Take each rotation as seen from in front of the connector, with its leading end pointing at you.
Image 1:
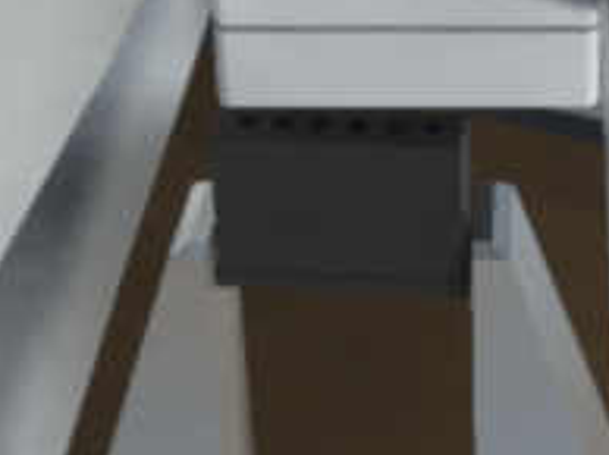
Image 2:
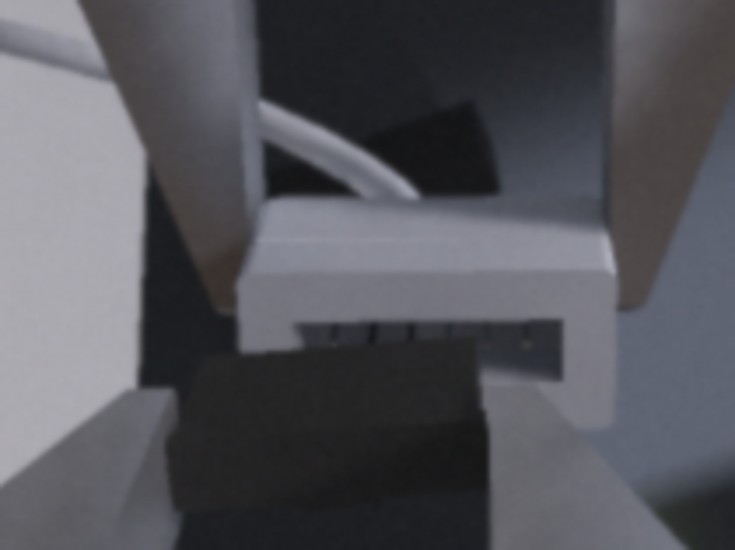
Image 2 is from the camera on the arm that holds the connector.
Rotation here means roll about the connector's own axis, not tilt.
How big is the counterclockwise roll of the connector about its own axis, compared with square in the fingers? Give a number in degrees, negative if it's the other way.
-4
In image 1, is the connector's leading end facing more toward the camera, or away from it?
toward
